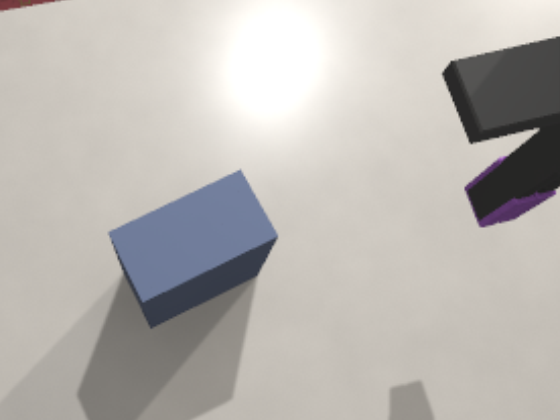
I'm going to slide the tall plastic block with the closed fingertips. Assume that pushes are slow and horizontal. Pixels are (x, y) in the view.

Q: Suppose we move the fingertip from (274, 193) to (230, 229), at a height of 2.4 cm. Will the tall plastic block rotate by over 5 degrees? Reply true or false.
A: false
